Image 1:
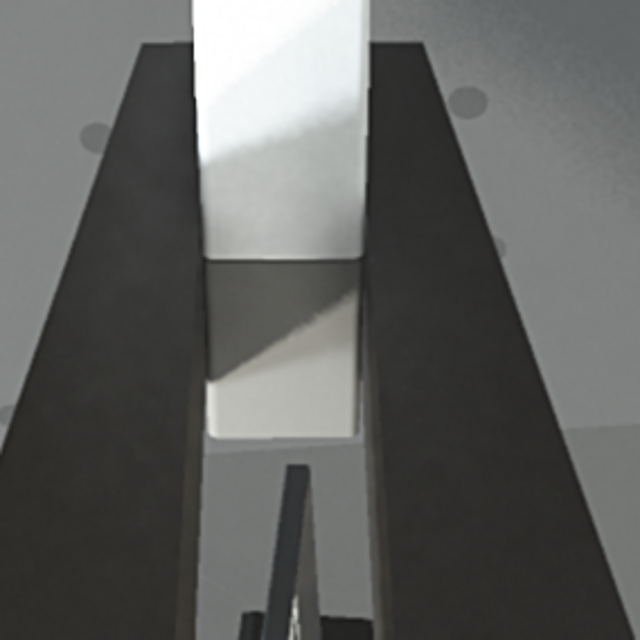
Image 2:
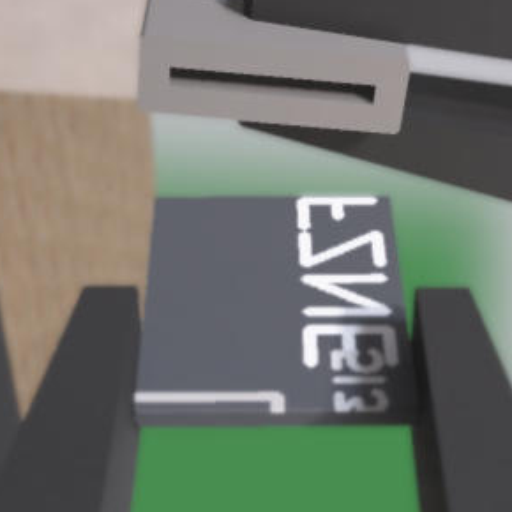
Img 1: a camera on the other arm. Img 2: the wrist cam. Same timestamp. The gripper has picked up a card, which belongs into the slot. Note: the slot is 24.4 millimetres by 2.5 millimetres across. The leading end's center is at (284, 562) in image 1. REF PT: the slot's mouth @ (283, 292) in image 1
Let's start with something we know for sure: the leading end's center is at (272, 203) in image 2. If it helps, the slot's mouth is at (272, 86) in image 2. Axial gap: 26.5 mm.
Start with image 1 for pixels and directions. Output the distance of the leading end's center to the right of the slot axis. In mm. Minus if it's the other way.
0

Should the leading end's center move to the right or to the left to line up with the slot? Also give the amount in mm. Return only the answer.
0 mm

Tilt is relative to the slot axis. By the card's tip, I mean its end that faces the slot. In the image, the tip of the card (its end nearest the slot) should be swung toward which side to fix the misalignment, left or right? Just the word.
right

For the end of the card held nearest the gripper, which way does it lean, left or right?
right

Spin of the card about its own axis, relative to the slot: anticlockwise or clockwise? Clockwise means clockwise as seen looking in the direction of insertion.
Anticlockwise
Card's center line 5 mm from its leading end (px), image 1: (288, 608)
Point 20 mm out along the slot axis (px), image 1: (284, 500)
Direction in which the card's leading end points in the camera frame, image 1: [-0.06, -0.88, -0.48]
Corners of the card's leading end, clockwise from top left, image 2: (154, 195), (389, 194), (388, 211), (155, 212)
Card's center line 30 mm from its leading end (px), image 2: (276, 403)
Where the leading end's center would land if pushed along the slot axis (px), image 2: (272, 86)
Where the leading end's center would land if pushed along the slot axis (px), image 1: (283, 292)
